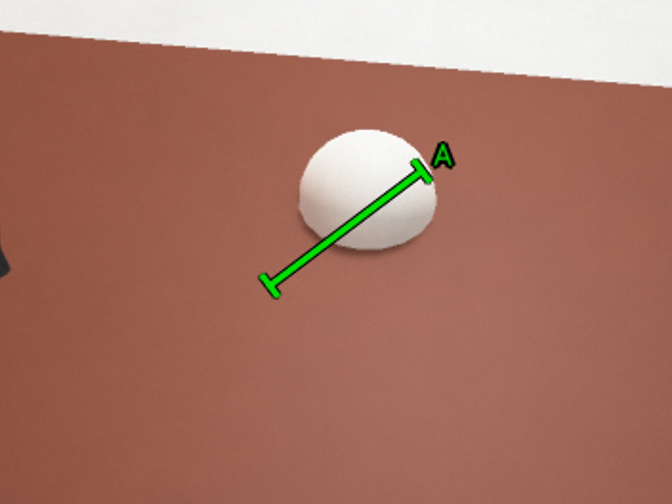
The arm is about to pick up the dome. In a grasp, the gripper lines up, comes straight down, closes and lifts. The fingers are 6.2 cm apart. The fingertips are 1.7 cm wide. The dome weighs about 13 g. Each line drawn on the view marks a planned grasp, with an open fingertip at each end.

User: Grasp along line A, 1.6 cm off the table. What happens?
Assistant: A finger hits the dome on the way in.
